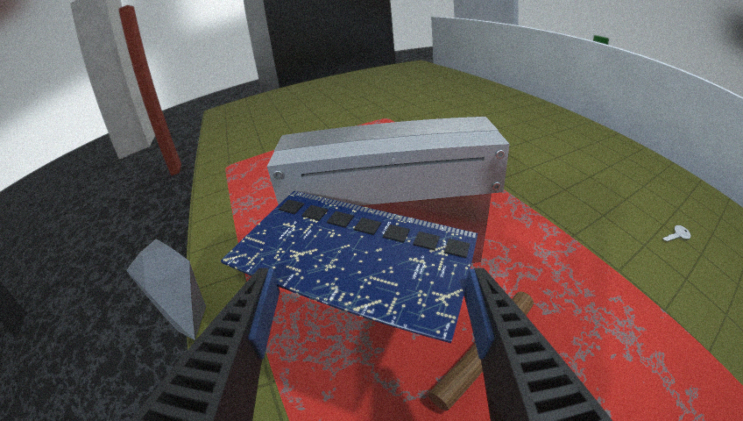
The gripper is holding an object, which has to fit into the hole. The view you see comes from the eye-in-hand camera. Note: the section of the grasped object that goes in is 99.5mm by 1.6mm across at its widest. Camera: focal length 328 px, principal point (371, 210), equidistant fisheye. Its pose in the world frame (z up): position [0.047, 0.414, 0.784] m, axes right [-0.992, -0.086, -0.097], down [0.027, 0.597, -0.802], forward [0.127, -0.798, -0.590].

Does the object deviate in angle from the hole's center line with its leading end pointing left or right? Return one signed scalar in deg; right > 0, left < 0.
+23
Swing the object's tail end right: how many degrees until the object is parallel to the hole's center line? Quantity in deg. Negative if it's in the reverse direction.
+23
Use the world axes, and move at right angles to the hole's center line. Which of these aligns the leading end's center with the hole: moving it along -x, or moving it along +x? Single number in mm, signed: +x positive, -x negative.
-10.2
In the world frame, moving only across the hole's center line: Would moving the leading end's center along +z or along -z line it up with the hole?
+z
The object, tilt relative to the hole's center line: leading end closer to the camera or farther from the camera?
farther
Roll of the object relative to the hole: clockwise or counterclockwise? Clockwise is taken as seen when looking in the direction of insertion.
clockwise
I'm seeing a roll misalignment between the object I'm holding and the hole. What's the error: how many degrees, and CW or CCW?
5° CW
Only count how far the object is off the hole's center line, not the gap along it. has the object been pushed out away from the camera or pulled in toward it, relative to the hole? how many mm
pushed out away from the camera, 12.4 mm
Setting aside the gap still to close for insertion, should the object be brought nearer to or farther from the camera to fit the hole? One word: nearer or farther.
nearer
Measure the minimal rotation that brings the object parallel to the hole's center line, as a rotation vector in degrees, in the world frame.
[-3, 0, 23]
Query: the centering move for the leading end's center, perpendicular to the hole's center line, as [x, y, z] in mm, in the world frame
[-10.2, -1.2, 12.7]
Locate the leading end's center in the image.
(378, 211)
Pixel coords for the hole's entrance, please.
(393, 166)
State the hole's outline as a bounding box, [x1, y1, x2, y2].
[304, 157, 480, 176]
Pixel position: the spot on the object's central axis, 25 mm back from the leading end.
(358, 241)
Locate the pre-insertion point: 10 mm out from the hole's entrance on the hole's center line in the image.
(395, 175)
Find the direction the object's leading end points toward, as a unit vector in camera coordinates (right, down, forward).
[0.37, -0.54, 0.76]
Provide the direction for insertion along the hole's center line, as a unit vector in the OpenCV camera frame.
[-0.03, -0.59, 0.81]
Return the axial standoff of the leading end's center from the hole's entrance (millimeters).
21.5
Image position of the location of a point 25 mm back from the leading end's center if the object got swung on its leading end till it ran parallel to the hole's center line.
(380, 245)
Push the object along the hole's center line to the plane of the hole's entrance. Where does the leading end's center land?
(376, 188)
